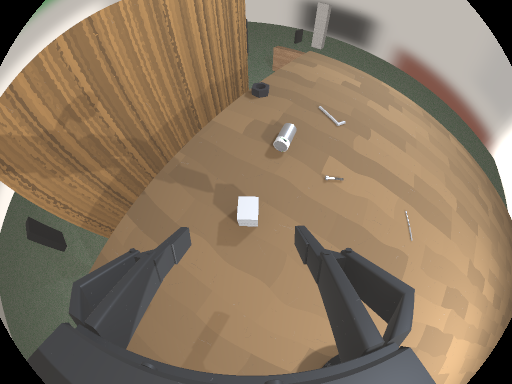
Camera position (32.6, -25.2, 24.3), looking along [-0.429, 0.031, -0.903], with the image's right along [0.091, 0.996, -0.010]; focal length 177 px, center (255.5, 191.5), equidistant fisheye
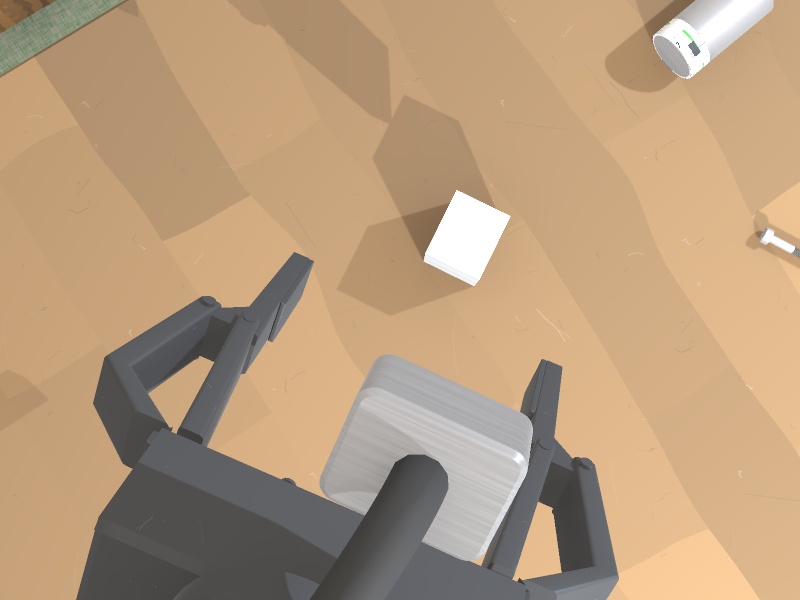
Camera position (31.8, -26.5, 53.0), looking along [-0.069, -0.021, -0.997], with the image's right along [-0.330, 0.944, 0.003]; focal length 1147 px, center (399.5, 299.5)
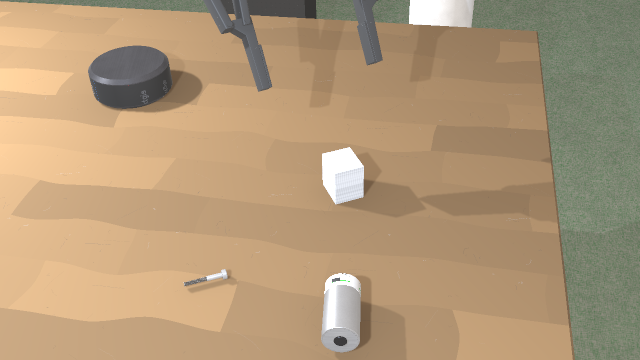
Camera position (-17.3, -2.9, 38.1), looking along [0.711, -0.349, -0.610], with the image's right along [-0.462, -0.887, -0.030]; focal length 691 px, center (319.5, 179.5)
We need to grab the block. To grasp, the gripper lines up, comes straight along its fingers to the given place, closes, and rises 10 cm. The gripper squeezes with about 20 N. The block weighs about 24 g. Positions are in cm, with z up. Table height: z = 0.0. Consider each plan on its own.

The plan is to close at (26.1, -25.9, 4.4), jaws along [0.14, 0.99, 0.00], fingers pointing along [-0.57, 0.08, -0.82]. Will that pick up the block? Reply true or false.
false

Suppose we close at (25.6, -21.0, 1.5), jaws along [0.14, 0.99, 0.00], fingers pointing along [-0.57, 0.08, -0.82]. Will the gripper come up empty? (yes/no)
yes

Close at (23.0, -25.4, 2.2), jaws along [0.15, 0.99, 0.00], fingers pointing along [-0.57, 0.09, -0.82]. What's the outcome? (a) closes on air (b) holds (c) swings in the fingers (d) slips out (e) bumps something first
b

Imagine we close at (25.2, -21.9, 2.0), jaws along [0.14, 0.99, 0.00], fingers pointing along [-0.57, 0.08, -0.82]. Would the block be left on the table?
Yes

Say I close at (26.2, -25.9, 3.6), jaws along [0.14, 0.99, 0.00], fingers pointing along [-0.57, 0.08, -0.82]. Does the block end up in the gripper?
No.

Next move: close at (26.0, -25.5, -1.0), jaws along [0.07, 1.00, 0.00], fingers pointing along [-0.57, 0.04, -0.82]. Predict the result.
A finger hits the table on the way in.
